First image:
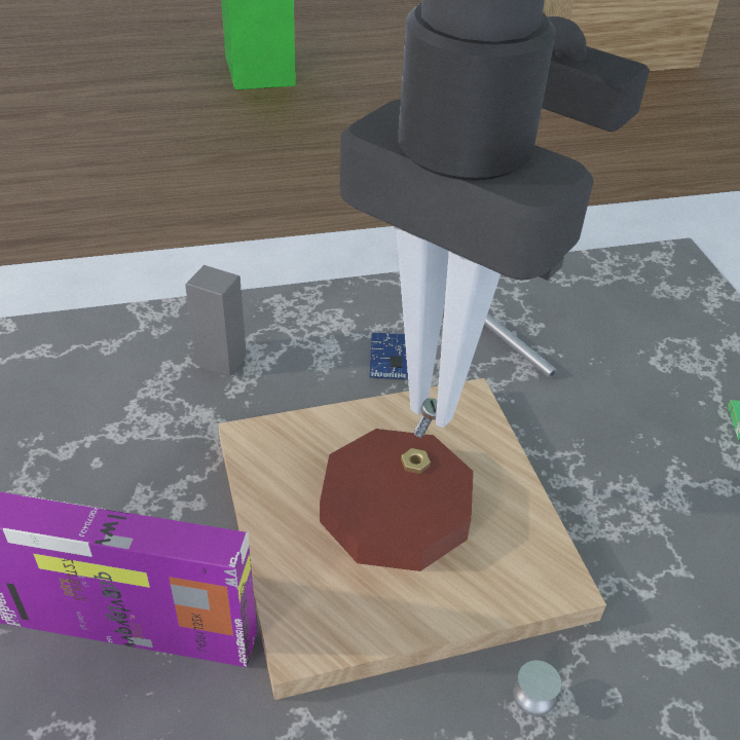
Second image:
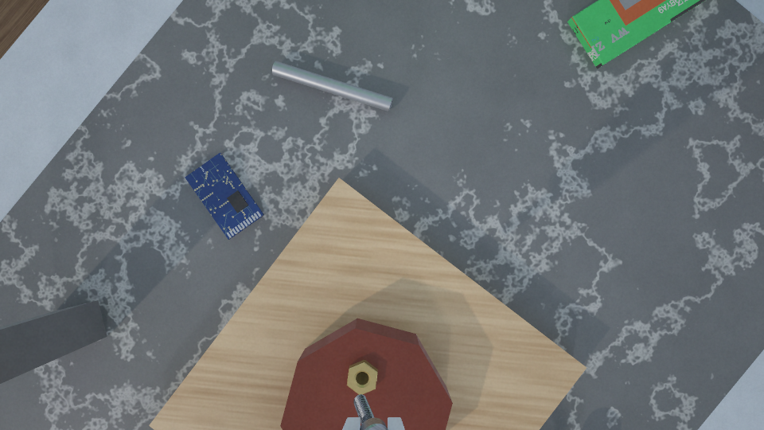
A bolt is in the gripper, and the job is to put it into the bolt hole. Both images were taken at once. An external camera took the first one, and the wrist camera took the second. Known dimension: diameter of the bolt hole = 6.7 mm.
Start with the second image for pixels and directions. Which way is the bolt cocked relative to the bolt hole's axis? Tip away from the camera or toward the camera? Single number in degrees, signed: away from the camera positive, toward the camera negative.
-0.7
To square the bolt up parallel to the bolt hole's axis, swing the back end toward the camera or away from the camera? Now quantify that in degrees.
toward, 0.7 degrees
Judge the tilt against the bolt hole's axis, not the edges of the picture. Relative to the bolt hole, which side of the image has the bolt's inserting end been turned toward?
Left
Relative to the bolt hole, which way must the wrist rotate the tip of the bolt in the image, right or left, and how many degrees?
Right, 15.7 degrees
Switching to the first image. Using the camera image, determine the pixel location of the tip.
(419,432)
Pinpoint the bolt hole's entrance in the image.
(415,458)
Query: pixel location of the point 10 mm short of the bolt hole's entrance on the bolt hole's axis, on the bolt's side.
(417,446)
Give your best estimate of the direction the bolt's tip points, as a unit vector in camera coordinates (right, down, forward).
[-0.23, 0.56, 0.80]
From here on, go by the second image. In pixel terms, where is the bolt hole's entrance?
(362,379)
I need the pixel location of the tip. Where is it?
(359,400)
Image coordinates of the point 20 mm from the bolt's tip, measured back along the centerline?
(370,427)
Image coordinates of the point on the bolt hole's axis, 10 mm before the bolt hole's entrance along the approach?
(361,388)
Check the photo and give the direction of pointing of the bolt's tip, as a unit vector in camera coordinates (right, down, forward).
[-0.27, -0.04, 0.96]
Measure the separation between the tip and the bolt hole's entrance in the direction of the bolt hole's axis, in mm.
21.6 mm
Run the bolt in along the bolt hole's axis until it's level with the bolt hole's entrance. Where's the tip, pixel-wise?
(362,379)
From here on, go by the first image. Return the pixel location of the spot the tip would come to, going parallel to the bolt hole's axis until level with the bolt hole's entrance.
(416,458)
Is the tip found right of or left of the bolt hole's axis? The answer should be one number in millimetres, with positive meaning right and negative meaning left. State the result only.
0.2
